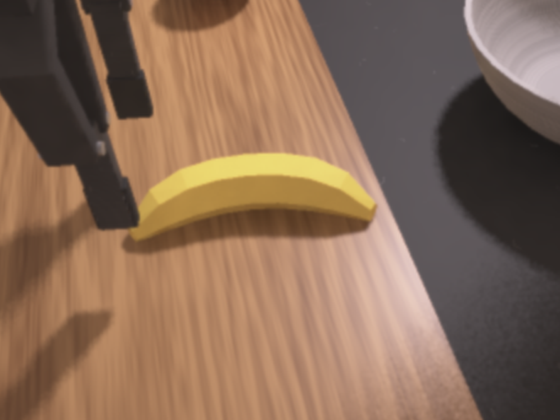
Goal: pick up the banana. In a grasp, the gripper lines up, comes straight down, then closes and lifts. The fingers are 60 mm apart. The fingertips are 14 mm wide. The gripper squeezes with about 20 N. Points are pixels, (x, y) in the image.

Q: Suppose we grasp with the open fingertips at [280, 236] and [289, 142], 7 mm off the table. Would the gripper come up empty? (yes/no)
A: no
